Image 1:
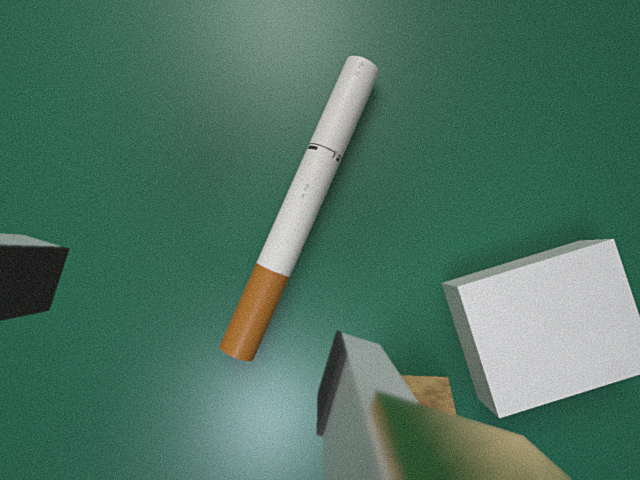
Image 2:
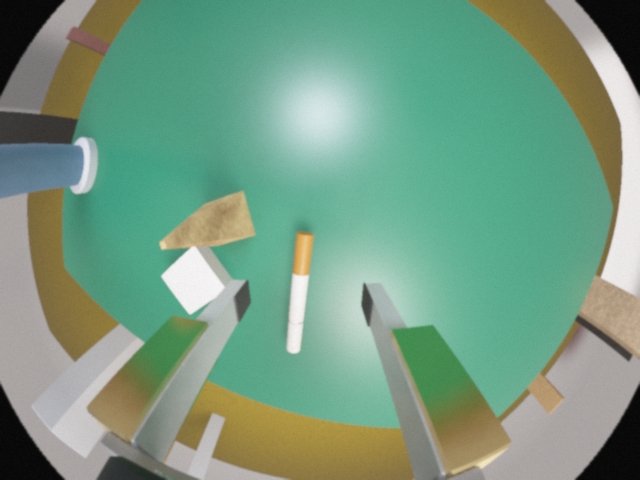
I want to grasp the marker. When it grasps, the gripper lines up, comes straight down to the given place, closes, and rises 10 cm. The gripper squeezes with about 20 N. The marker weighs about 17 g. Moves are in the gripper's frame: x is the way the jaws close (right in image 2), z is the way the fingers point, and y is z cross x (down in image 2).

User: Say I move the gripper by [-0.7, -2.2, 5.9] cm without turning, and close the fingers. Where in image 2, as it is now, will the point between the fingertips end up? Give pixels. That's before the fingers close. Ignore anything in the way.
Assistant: [301, 240]

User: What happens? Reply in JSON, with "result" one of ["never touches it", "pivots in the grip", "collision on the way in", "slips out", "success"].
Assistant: {"result": "never touches it"}

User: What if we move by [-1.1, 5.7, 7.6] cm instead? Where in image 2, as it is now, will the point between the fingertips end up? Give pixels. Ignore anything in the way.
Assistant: [300, 307]

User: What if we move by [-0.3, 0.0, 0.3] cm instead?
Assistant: [300, 291]

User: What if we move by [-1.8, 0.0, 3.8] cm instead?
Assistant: [286, 271]

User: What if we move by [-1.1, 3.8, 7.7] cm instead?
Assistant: [300, 291]
